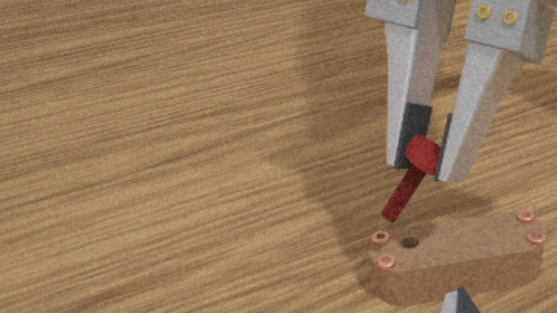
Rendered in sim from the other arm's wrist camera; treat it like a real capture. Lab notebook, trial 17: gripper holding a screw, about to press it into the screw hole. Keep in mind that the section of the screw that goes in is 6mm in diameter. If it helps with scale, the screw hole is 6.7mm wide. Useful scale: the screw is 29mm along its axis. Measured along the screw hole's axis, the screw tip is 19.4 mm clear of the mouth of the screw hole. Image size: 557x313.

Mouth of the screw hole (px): [409, 242]
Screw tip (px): [388, 216]
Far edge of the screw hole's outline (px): [409, 237]
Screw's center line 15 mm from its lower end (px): [409, 183]
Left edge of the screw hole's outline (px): [401, 243]
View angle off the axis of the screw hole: 48.9°
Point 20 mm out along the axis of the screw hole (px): [406, 200]
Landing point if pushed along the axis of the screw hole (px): [392, 258]
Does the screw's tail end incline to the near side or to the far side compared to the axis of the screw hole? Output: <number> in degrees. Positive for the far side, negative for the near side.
+7.0
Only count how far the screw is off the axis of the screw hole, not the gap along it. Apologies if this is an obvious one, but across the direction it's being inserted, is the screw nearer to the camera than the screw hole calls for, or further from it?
nearer
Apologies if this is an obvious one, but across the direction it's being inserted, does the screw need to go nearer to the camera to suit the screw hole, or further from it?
further
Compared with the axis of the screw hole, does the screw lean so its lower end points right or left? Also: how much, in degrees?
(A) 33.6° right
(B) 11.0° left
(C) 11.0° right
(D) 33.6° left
D
